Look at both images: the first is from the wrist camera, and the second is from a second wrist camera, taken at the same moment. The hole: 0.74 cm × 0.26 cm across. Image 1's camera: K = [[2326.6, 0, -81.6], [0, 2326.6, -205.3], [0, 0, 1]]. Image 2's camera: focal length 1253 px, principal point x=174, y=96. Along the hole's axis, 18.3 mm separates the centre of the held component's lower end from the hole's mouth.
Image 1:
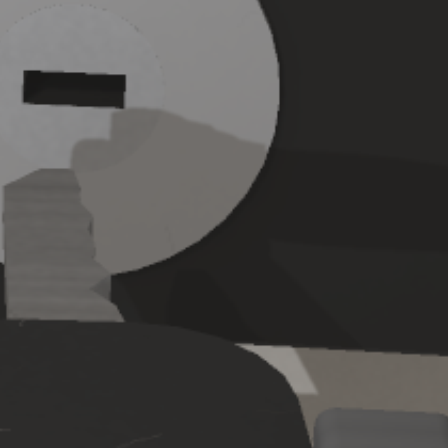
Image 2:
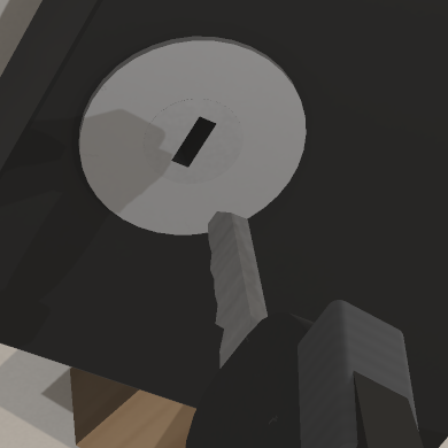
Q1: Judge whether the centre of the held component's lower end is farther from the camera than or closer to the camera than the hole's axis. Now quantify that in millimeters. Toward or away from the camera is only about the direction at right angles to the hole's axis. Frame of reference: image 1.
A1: 0 mm

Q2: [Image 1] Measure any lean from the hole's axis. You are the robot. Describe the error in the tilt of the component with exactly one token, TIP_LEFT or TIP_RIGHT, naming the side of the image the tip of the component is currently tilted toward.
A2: TIP_LEFT

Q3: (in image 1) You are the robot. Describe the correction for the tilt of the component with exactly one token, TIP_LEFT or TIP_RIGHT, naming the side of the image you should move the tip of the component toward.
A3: TIP_RIGHT
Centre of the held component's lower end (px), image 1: x=56, y=184
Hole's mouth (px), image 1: x=74, y=89
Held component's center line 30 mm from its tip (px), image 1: x=78, y=415
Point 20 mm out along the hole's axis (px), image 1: x=65, y=200
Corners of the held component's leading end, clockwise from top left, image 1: x=40, y=168, x=73, y=169, x=72, y=200, x=39, y=200
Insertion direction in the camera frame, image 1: [0.09, -0.24, 0.97]
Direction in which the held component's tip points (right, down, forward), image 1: [0.02, -0.24, 0.97]
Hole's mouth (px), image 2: x=193, y=142
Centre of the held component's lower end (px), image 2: x=220, y=221
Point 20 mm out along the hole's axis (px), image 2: x=217, y=233
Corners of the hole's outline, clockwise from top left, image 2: x=199, y=116, x=216, y=123, x=188, y=167, x=171, y=160
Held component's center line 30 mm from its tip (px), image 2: x=255, y=416
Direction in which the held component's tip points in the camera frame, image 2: [-0.08, -0.55, 0.83]
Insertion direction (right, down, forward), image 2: [-0.12, -0.50, 0.86]
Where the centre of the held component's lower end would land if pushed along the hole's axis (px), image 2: x=198, y=138
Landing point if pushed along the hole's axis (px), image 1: x=64, y=84
